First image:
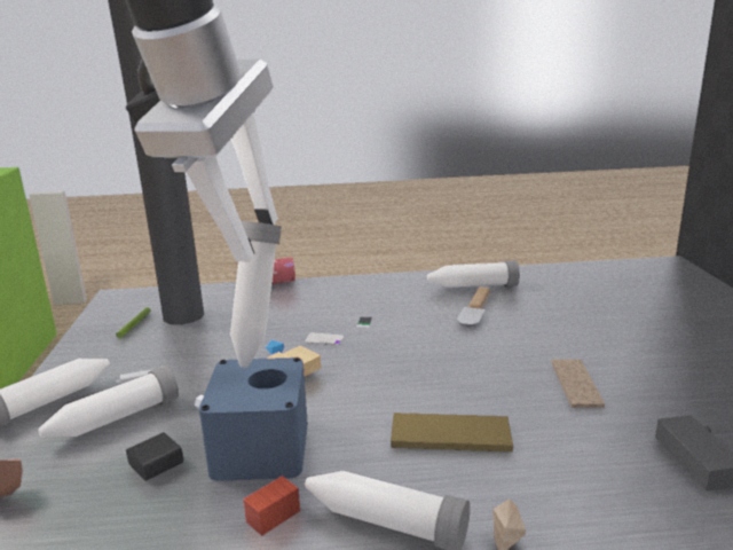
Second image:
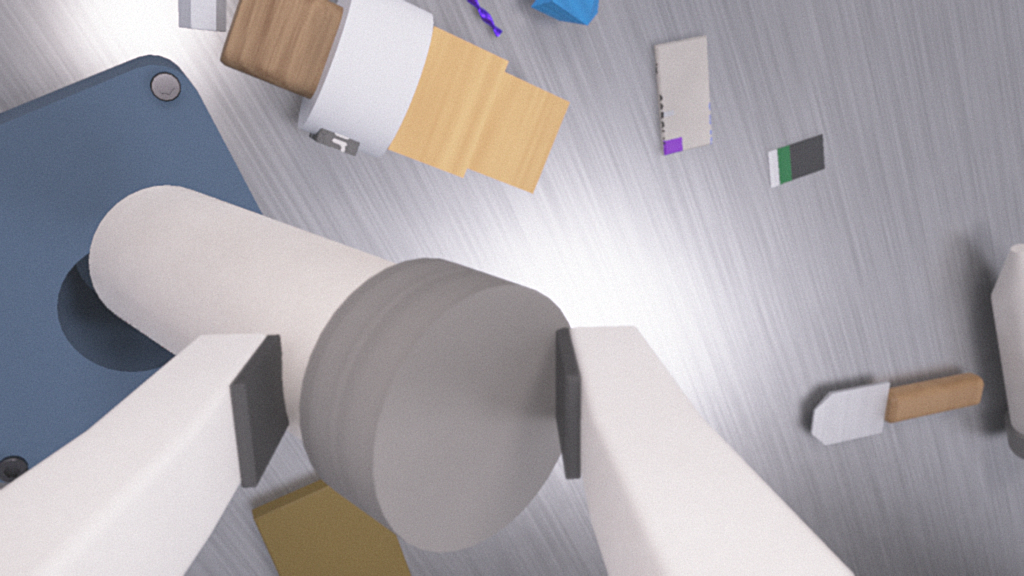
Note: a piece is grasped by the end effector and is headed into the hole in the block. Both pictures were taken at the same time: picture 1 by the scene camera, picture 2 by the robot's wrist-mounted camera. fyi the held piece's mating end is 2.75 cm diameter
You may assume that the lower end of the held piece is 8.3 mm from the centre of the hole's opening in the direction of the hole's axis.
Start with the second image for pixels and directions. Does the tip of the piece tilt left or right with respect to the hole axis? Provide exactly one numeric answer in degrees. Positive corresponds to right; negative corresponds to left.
-22
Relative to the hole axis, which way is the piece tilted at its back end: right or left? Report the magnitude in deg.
22° right
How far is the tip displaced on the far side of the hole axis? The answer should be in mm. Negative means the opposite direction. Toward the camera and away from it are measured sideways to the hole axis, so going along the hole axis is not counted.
-19.1
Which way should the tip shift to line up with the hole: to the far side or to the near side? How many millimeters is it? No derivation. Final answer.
19.1 mm to the far side
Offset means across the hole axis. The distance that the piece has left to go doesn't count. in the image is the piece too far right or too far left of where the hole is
too far left
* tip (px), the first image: (244, 366)
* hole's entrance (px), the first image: (267, 378)
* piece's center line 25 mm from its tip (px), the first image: (247, 335)
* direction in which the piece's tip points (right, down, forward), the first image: [-0.12, 0.99, 0.02]
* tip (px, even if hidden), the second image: (115, 232)
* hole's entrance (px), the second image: (135, 307)
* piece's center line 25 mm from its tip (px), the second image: (166, 257)
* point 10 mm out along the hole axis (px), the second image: (134, 321)
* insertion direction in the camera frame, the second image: [-0.39, -0.28, 0.88]
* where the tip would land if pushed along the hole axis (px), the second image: (116, 223)
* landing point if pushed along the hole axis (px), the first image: (245, 375)
